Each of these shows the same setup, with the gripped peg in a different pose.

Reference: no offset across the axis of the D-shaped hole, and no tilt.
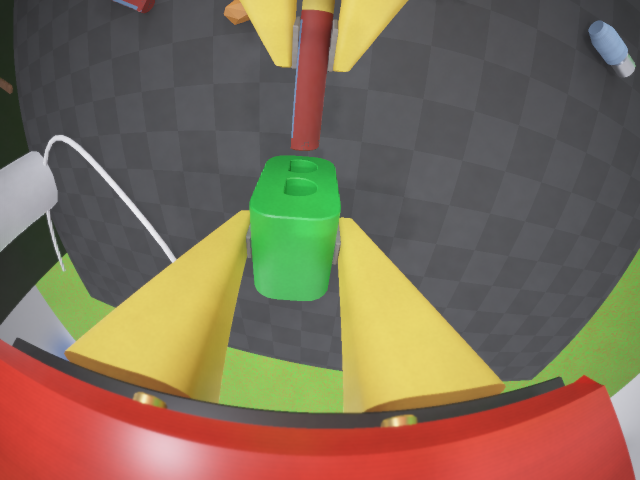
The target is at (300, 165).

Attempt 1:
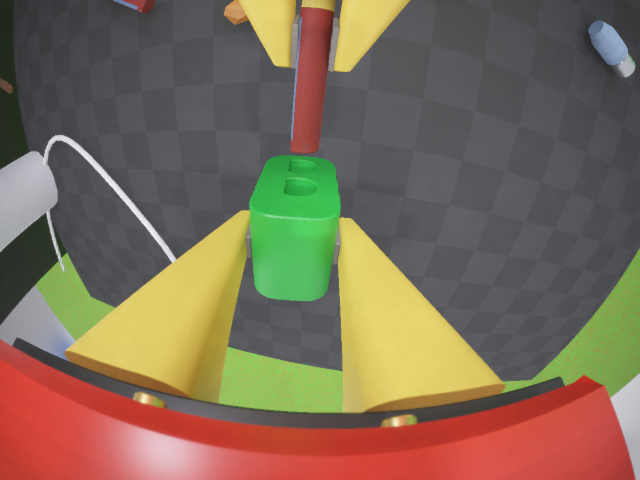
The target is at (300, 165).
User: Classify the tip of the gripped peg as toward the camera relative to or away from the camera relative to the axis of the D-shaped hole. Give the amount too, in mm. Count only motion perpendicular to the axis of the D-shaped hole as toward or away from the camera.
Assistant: toward, 3 mm
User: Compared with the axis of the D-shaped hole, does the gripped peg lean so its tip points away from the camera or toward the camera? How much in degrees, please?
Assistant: 0 degrees

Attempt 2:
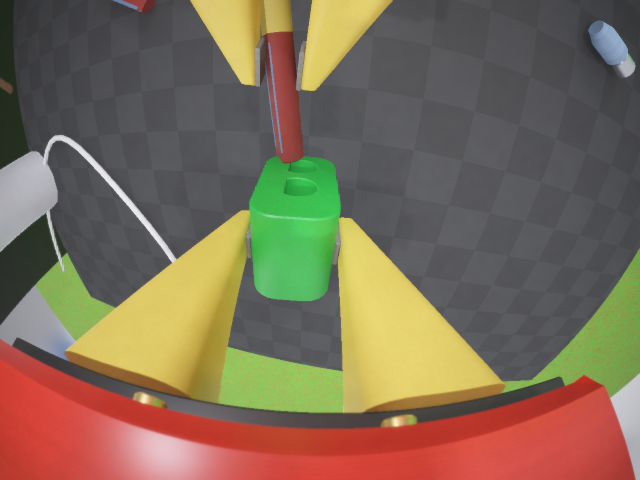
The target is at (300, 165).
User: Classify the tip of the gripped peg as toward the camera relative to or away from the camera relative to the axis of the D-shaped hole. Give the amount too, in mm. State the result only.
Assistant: away, 6 mm
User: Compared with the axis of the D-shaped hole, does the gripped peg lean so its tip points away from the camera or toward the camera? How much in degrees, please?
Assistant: 0 degrees

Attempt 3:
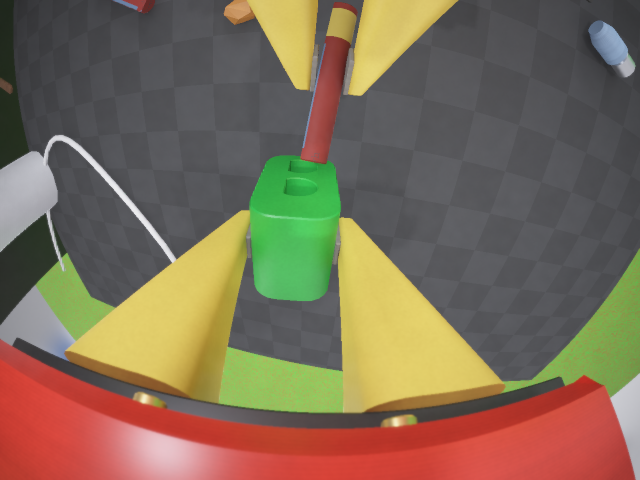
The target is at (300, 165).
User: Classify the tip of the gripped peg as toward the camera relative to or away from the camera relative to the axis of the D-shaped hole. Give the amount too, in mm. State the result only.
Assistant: 0 mm
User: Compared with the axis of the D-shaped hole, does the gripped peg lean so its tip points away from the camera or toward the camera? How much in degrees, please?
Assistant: toward, 20 degrees

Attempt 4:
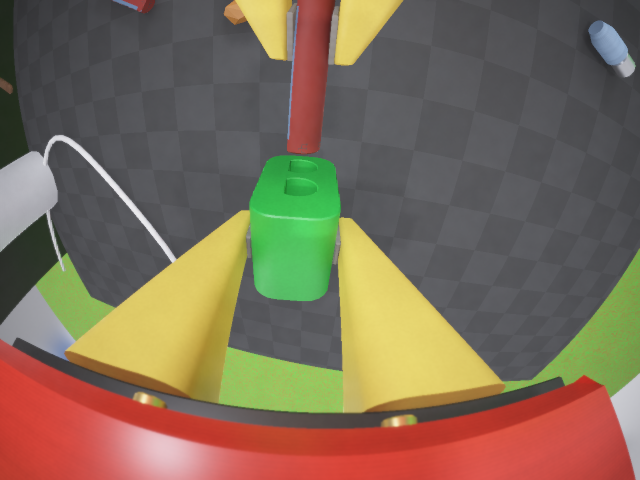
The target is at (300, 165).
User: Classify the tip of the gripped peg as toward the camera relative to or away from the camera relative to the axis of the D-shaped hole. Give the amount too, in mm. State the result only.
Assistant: toward, 11 mm
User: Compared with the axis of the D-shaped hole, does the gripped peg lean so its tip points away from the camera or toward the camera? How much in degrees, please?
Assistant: 0 degrees

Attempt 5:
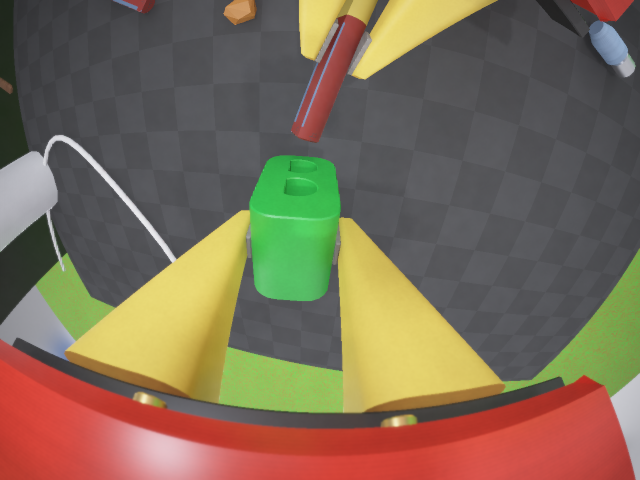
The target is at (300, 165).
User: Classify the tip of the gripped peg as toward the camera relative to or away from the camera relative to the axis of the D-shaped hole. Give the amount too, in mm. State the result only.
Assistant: away, 3 mm
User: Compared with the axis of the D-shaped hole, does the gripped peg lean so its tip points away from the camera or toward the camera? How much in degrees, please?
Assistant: toward, 8 degrees

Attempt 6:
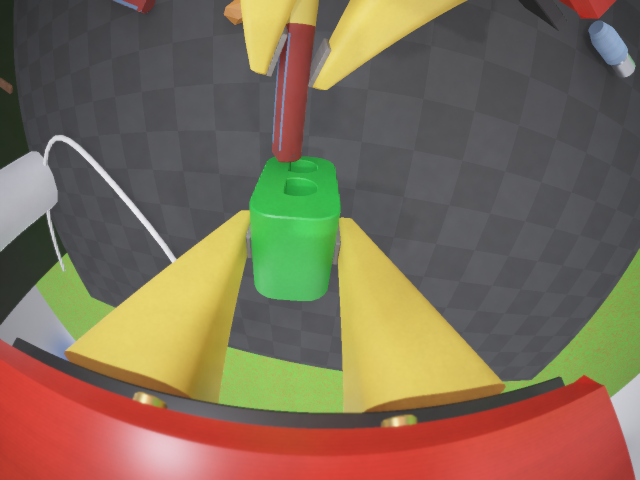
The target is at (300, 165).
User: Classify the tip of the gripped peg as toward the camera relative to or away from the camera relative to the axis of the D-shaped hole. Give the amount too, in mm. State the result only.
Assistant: away, 1 mm
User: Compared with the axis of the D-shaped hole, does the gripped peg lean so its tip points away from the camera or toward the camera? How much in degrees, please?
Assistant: 0 degrees

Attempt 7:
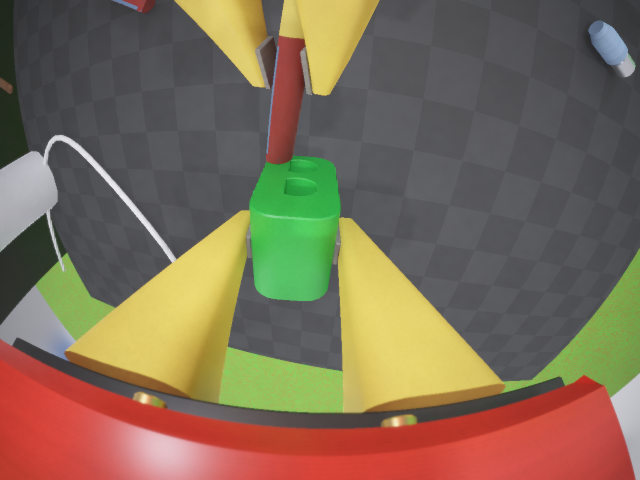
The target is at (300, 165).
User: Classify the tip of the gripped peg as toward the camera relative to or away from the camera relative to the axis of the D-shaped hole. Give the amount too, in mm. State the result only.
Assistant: away, 6 mm
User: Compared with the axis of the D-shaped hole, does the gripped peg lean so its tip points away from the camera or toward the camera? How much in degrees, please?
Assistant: away, 18 degrees
